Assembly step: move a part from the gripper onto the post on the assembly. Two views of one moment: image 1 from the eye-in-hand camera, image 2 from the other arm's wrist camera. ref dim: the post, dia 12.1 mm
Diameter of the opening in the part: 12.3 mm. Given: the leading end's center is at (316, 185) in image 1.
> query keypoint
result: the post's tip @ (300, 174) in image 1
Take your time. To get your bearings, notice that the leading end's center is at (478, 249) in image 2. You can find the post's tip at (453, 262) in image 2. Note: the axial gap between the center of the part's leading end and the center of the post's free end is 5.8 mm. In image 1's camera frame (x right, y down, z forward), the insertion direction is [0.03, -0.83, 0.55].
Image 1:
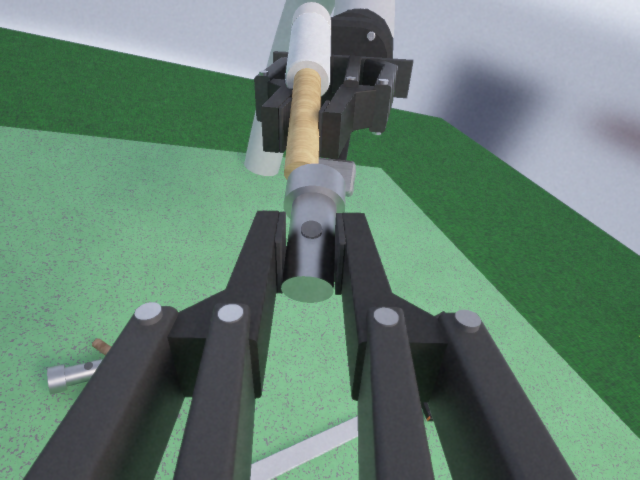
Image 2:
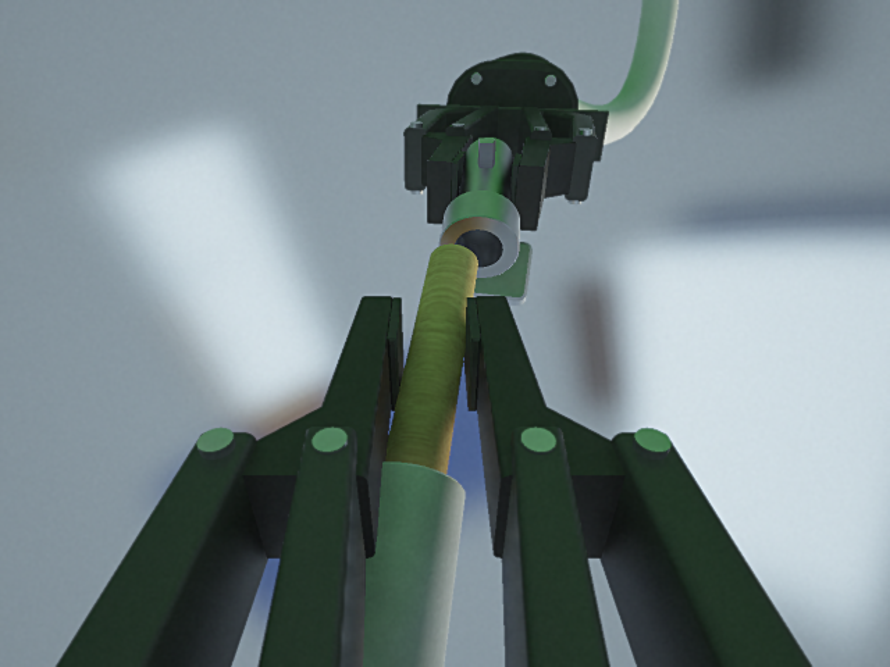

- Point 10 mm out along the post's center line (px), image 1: (299, 195)
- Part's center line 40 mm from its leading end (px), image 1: (307, 286)
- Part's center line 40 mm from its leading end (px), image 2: (488, 162)
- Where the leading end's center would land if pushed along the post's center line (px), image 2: (476, 265)
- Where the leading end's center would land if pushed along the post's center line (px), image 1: (316, 173)

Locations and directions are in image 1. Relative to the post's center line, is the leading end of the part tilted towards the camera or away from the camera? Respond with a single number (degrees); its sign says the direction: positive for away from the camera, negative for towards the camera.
3

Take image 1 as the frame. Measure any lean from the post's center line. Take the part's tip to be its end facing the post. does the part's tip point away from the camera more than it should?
yes

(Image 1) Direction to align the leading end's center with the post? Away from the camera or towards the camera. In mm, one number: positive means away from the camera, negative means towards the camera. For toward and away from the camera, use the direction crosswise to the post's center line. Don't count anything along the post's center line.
0.7

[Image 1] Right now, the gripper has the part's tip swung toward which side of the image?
Right

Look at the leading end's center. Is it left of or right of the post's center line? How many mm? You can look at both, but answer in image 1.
Right, 5.5 mm

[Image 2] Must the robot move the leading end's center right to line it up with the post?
No
